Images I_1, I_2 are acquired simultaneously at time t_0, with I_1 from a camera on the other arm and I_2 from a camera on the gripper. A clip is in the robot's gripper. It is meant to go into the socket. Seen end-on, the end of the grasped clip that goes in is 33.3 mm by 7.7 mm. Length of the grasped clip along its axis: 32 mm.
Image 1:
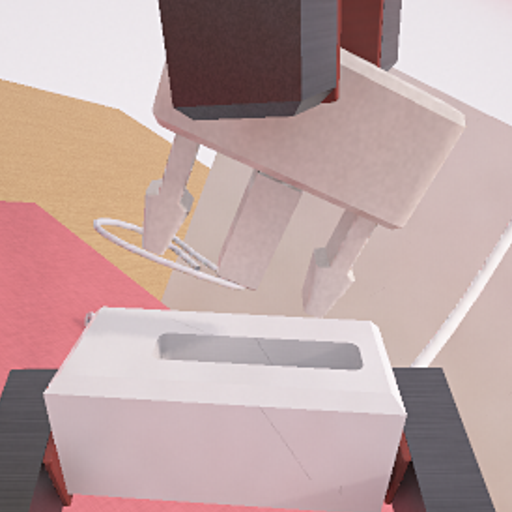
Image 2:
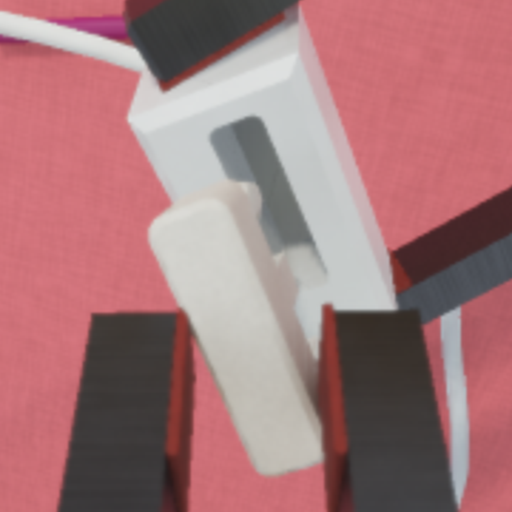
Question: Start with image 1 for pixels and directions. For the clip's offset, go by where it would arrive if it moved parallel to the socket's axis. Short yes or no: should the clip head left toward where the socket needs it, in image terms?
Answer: No

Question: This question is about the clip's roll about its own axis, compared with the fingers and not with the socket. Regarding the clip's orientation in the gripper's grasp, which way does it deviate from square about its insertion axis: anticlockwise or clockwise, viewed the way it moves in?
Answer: Anticlockwise

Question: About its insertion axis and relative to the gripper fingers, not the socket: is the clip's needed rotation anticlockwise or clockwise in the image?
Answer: clockwise

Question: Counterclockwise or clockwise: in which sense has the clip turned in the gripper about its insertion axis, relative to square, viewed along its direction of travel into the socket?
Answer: Counterclockwise

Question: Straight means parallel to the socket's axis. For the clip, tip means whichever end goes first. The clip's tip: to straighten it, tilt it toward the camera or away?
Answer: Toward, by 4°.

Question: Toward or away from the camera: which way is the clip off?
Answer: Away from the camera

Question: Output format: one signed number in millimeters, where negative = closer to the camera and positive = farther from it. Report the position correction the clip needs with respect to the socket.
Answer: -2.0

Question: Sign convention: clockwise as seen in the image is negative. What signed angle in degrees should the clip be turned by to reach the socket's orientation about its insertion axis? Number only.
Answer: -2

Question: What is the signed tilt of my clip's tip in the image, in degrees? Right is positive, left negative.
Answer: -21°

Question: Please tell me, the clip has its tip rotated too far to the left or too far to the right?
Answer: Too far to the left.
